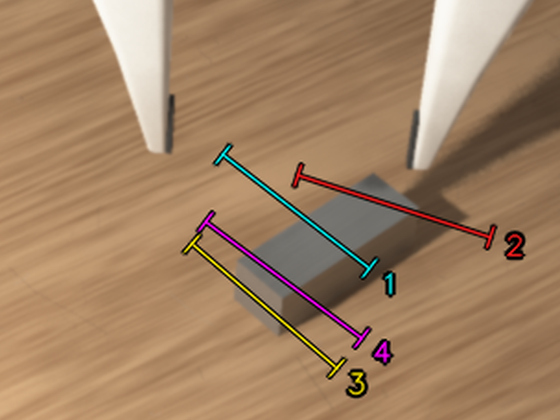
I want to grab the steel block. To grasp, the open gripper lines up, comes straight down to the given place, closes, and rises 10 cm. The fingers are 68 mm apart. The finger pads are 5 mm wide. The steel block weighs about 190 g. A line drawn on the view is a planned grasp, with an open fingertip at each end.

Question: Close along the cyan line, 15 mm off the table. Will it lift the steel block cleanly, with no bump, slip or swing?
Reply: Yes.
